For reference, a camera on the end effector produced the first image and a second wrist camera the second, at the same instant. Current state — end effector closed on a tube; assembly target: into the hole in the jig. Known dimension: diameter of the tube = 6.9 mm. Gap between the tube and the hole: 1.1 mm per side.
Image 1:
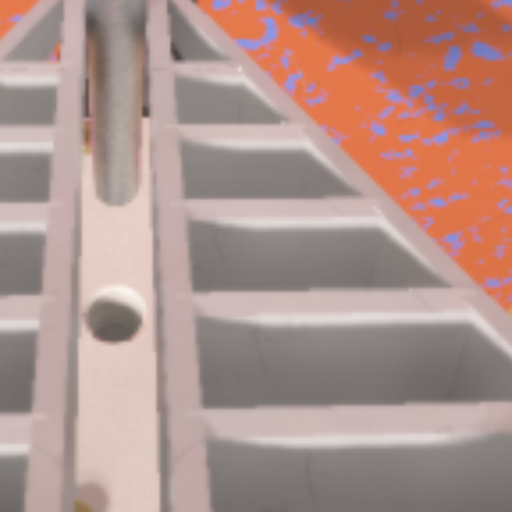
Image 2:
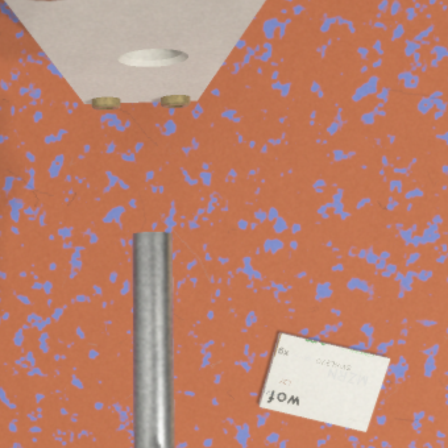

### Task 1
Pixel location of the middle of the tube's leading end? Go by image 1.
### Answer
[116, 184]

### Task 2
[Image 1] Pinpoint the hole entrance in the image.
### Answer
[115, 314]

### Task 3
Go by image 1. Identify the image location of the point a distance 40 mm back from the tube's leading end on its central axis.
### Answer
[116, 54]

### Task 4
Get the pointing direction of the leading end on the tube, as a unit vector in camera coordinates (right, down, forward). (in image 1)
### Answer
[-0.05, 0.51, 0.86]

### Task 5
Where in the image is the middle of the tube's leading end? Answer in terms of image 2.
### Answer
[152, 234]

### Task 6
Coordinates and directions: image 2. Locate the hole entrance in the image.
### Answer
[153, 58]

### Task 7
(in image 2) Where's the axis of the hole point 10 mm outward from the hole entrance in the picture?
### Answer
[153, 126]

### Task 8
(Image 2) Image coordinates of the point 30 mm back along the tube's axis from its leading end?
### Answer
[153, 411]

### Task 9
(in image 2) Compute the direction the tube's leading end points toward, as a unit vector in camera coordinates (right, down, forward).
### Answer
[0.00, -1.00, 0.07]

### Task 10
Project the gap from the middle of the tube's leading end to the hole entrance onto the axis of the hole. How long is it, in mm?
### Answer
27.3 mm

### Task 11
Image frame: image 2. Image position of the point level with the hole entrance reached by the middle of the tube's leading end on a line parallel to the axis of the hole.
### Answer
[150, 68]

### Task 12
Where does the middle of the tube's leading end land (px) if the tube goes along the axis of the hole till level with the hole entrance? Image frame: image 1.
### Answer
[117, 279]

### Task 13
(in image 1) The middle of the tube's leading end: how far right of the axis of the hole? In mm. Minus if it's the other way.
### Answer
0.4

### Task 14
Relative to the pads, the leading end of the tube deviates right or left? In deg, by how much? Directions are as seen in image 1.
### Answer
0°

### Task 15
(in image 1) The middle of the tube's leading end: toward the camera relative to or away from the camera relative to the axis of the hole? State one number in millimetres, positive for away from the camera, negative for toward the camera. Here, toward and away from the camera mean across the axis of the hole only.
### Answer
6.5

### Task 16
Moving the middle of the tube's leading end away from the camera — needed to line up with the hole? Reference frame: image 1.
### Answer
no

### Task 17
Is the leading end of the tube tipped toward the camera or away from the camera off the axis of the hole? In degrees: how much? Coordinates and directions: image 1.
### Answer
away, 12°
